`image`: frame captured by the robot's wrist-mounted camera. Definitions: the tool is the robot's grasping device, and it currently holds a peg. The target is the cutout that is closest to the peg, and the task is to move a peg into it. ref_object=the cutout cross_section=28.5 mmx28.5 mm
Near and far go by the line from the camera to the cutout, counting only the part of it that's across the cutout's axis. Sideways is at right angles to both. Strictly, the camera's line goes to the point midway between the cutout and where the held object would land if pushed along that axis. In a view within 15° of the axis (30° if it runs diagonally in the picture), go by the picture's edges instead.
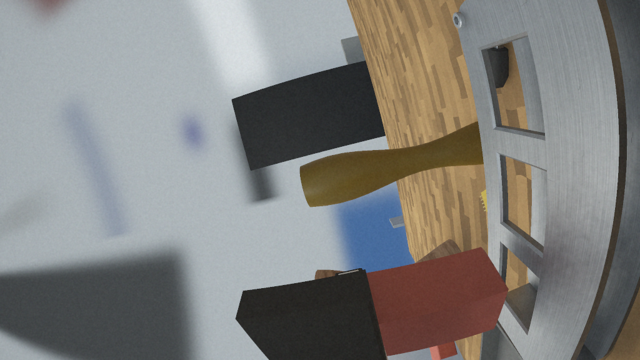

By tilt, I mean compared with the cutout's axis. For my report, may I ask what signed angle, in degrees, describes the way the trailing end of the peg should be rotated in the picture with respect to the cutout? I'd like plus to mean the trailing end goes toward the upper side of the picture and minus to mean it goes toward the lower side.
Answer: -3°

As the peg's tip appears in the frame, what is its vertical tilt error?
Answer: Tip tilted down

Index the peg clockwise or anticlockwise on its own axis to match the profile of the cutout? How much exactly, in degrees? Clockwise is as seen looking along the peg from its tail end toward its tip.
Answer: anticlockwise, 11°

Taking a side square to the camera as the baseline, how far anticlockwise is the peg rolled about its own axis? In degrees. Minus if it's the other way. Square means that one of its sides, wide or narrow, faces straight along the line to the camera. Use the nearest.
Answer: 36
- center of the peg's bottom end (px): [491, 287]
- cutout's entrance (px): [515, 288]
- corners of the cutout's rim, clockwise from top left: [501, 244], [537, 279], [526, 332], [498, 293]
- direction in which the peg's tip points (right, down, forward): [0.98, -0.19, -0.12]
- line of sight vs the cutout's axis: 64°
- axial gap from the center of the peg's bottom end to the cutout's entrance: 10.7 mm
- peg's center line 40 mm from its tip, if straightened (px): [398, 316]
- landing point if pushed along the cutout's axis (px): [512, 279]
